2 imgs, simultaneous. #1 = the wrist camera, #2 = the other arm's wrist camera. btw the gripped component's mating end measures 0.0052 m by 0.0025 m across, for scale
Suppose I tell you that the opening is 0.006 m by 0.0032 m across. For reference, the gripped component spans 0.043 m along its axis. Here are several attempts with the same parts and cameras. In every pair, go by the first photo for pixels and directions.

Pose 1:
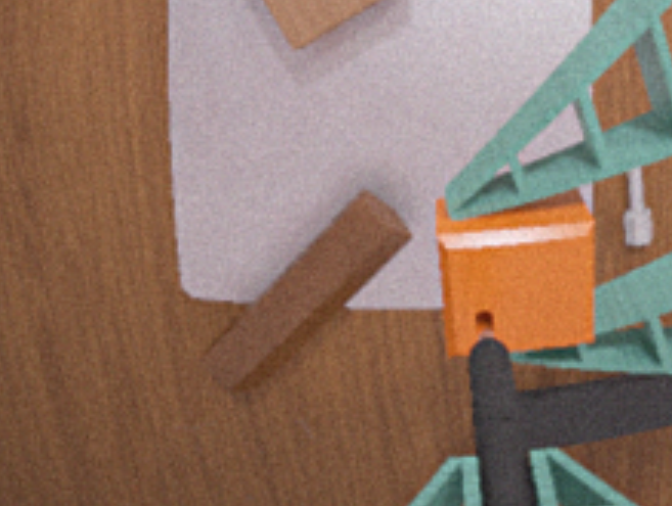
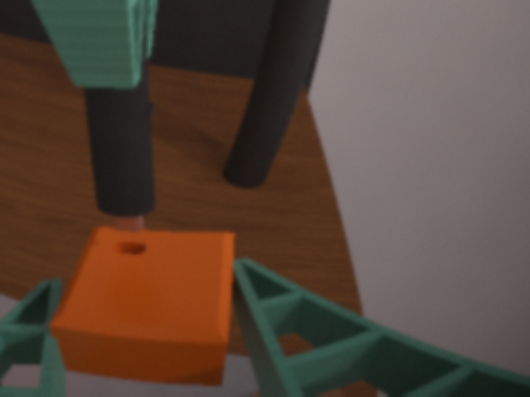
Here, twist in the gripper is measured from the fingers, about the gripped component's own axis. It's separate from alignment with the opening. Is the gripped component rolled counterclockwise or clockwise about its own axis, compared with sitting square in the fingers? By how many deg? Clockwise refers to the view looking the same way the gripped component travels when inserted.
0°
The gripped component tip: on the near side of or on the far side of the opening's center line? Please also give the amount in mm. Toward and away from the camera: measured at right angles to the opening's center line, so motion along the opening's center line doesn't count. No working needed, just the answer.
0 mm
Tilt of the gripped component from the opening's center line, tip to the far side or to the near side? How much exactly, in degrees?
0°
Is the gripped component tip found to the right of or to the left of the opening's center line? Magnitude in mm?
0 mm
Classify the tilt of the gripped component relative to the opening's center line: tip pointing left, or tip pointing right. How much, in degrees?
0°

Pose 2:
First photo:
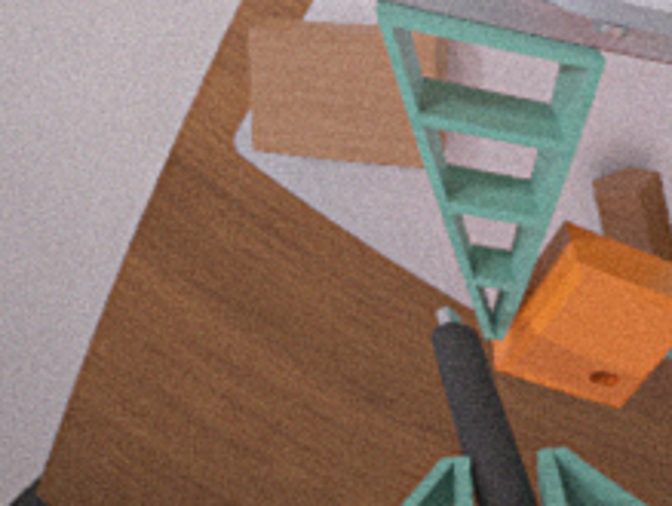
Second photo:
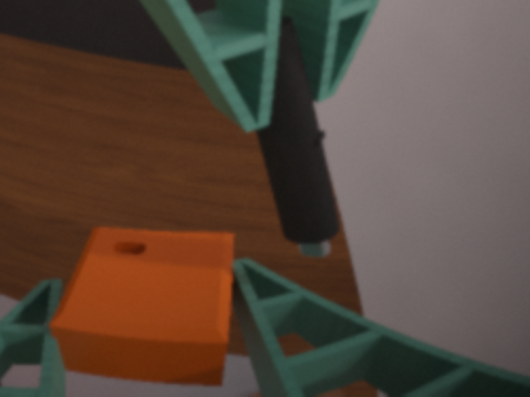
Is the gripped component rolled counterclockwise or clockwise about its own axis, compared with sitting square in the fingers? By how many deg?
counterclockwise, 28°
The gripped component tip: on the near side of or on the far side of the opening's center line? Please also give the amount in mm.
near side, 21 mm
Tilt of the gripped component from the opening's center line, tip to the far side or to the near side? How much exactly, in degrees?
near side, 11°
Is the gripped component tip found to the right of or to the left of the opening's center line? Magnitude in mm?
left, 24 mm
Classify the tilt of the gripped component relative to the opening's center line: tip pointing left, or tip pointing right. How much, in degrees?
left, 10°

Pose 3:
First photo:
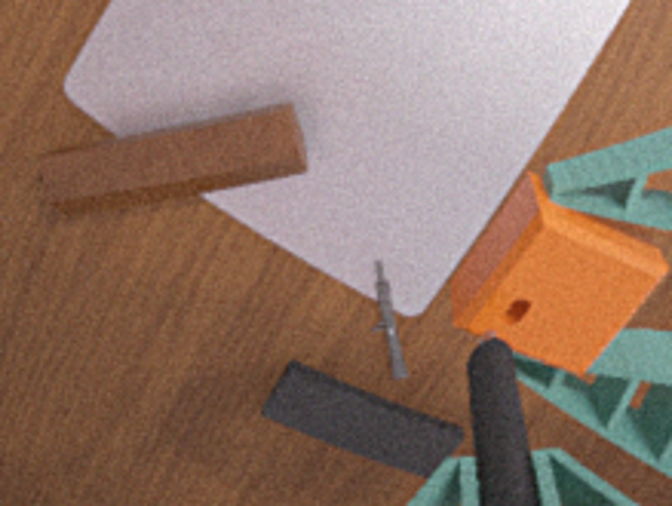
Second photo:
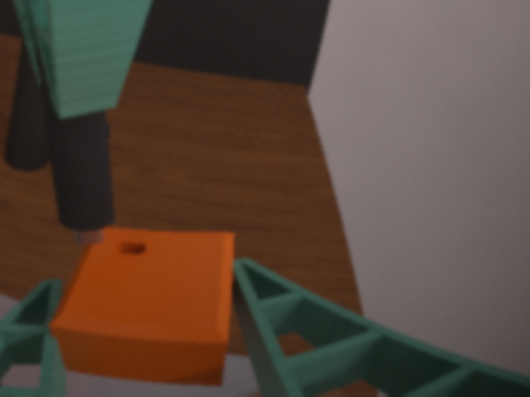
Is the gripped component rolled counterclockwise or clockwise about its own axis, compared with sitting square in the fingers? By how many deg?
clockwise, 23°
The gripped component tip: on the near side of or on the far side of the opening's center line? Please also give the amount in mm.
far side, 5 mm
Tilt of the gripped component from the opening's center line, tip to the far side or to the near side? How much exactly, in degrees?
0°
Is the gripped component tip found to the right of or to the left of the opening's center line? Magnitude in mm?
left, 5 mm
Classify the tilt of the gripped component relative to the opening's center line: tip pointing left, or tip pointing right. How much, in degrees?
left, 1°

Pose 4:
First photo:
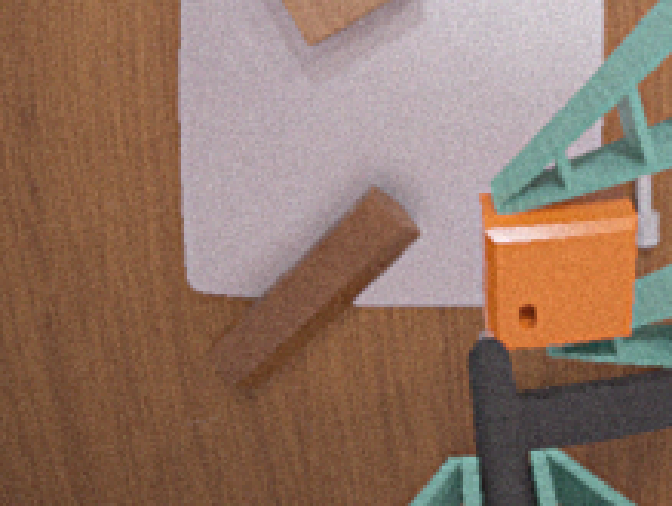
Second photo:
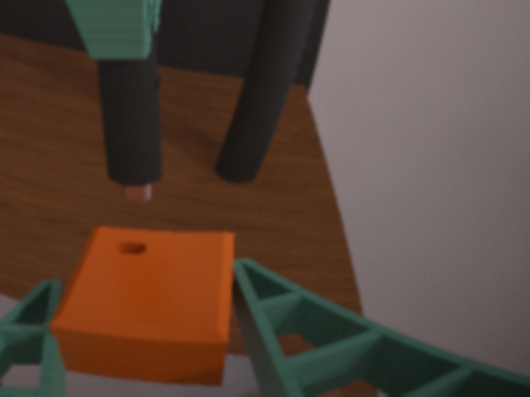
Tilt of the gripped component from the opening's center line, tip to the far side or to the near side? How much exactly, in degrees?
0°
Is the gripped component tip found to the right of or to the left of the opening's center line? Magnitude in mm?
left, 8 mm
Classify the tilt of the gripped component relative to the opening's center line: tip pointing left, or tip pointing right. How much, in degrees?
0°

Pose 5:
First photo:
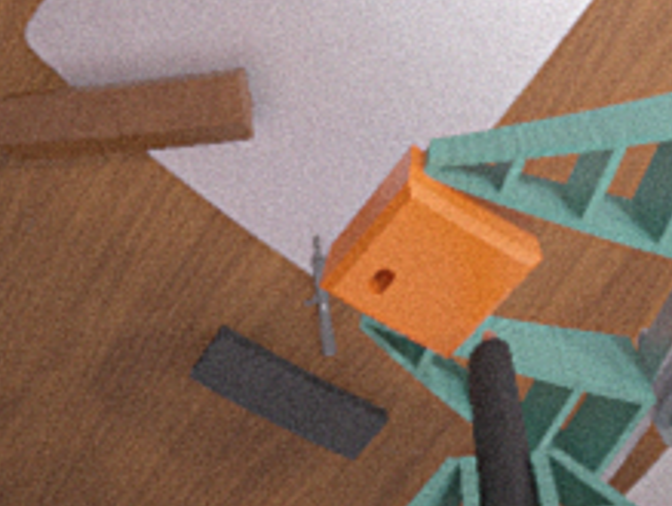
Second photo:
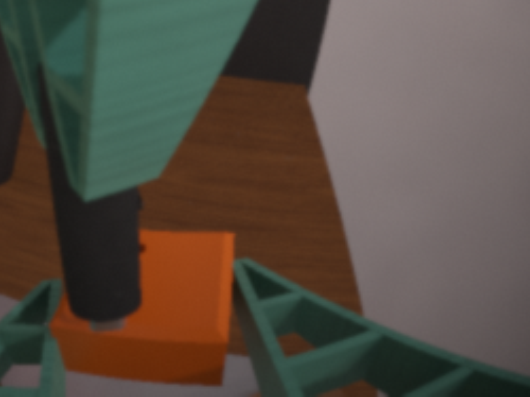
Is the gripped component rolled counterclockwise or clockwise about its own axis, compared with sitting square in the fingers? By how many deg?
clockwise, 18°
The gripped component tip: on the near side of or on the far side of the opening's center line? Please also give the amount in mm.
far side, 11 mm
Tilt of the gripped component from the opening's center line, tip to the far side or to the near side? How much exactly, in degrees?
far side, 1°
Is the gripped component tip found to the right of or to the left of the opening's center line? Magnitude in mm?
right, 17 mm
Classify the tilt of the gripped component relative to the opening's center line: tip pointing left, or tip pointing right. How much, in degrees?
0°

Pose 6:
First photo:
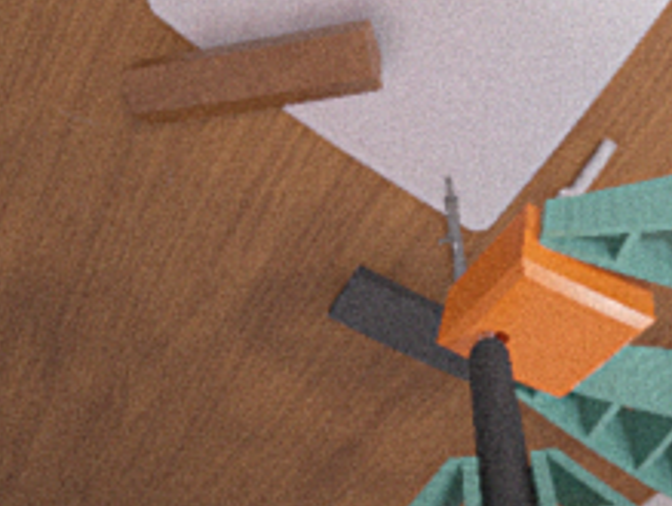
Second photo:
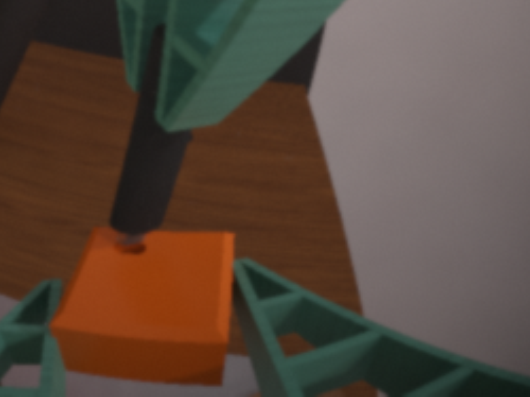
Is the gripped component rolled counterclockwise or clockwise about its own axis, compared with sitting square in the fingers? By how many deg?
0°
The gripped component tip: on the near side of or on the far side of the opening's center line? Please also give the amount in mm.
near side, 1 mm
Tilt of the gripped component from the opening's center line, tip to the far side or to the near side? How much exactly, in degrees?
far side, 12°
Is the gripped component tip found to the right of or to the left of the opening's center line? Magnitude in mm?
left, 2 mm
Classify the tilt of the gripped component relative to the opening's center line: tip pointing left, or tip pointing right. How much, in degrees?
left, 9°
